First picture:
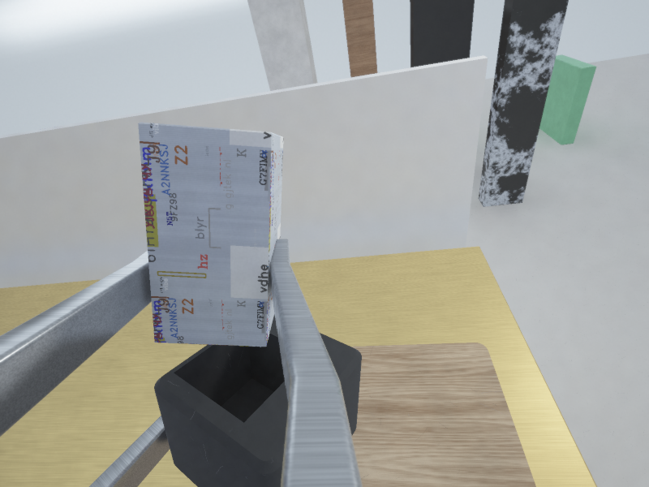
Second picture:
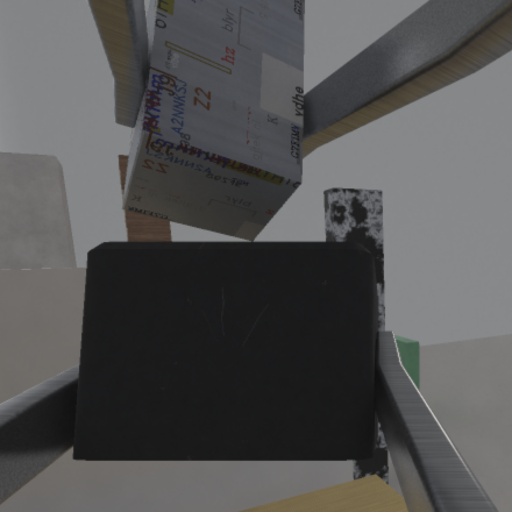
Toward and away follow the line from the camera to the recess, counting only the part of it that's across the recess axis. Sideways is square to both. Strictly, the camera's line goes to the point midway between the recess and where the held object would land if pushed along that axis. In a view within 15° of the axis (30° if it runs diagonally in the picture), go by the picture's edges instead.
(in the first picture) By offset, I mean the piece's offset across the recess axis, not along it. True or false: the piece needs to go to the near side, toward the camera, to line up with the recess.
True
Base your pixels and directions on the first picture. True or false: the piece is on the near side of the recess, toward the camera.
False
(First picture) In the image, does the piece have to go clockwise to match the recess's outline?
Yes.
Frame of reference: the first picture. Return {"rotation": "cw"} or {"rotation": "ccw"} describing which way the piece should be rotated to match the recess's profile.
{"rotation": "cw"}
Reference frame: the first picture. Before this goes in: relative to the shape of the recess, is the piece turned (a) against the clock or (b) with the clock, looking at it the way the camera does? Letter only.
a
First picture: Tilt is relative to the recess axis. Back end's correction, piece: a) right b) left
b
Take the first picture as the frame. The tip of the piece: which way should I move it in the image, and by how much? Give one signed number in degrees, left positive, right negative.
-6°
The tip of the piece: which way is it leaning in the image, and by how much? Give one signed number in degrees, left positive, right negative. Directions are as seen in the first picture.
6°
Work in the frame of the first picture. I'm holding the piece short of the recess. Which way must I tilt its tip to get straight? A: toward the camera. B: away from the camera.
B
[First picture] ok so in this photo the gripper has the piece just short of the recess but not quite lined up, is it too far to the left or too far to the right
too far to the left
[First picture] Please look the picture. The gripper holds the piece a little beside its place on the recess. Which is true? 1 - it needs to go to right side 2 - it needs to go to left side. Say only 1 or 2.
1
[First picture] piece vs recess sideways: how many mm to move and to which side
6 mm, right
